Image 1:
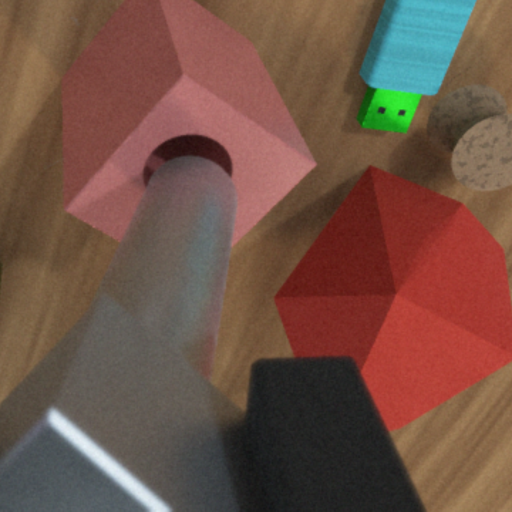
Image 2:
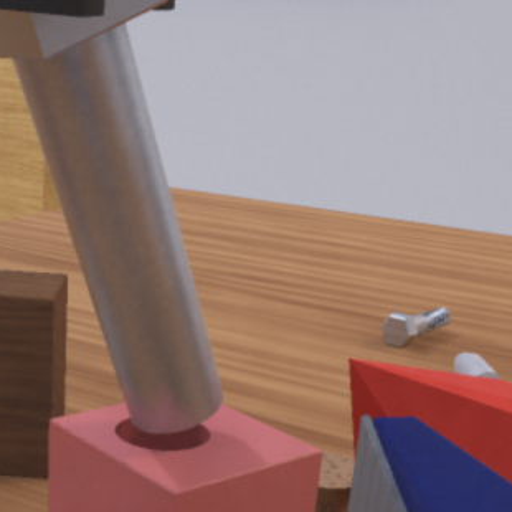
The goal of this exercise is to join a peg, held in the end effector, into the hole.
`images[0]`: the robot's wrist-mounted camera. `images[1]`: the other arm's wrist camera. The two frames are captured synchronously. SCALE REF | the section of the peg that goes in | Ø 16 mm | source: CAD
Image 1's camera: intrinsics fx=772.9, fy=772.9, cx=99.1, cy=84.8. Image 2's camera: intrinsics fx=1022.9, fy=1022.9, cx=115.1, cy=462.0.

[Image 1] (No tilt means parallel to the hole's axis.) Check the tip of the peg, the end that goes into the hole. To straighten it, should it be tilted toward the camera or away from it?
Toward the camera
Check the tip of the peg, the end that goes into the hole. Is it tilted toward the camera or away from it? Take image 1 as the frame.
Away from it
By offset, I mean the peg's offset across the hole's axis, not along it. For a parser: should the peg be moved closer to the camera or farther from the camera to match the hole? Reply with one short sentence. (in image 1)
It should be moved closer to the camera.
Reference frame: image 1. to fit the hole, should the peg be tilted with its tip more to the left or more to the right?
left
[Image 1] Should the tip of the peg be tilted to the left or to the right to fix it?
The tip should be tilted to the left.
